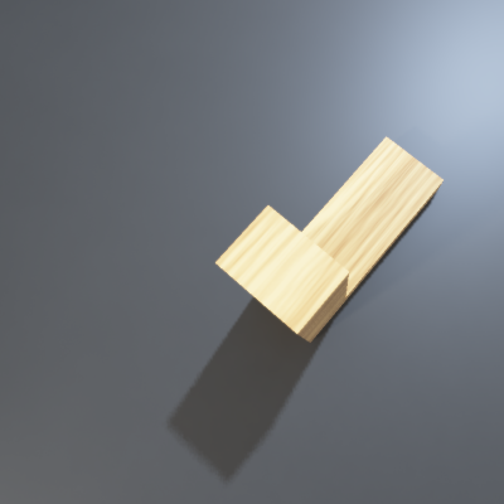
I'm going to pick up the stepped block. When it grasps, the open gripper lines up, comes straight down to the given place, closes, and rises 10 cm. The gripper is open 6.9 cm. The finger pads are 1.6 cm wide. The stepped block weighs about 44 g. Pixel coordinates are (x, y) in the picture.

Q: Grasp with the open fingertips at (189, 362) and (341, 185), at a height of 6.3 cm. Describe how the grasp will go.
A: It's held firmly, and lifts cleanly.
